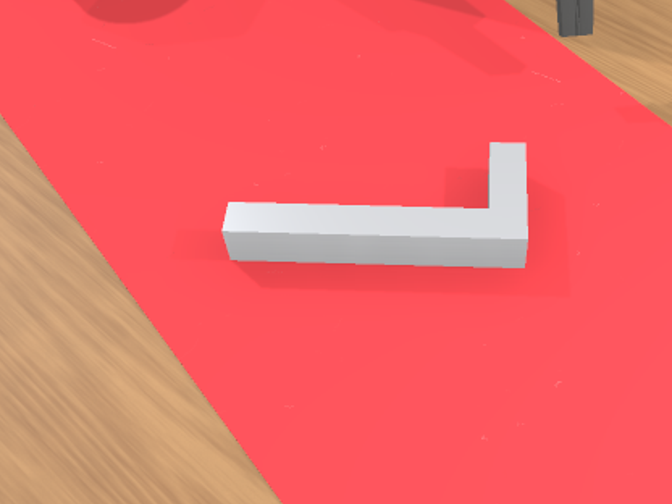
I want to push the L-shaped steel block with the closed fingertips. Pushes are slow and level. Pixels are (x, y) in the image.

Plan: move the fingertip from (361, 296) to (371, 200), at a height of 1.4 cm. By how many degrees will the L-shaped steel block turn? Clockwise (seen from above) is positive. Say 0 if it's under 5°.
32
